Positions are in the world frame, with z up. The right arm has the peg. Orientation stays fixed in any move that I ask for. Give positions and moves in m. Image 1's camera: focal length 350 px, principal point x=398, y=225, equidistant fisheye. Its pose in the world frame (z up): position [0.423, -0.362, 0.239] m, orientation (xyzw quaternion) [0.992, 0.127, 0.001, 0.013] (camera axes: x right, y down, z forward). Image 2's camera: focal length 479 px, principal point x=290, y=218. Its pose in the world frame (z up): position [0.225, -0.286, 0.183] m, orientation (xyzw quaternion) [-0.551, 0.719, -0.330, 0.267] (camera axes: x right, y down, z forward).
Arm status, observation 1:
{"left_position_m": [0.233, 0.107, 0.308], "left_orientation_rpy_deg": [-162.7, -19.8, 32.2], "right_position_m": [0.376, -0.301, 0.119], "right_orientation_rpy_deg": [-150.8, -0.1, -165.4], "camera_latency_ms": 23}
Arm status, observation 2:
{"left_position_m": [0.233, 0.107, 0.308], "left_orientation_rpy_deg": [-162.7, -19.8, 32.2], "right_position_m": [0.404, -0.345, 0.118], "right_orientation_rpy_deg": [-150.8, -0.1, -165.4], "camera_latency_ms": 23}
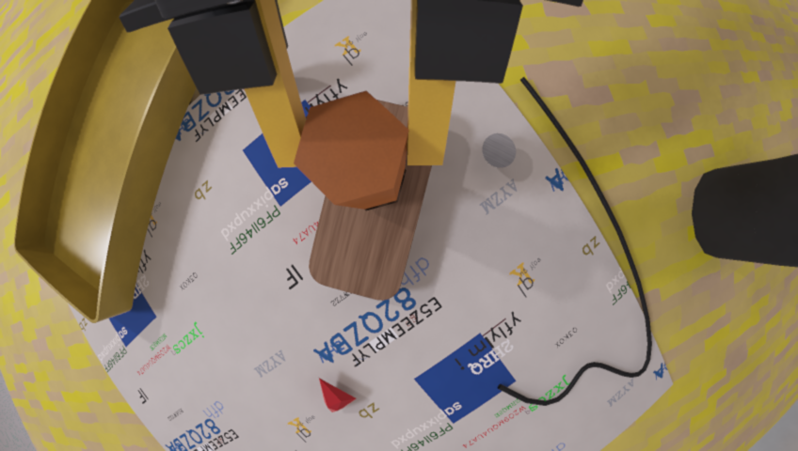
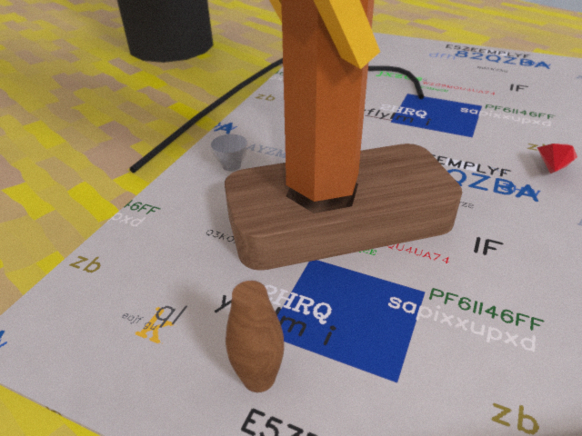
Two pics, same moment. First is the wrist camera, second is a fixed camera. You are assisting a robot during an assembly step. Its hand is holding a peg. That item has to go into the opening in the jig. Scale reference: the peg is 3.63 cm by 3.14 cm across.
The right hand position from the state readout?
[0.404, -0.345, 0.118]

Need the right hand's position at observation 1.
[0.376, -0.301, 0.119]
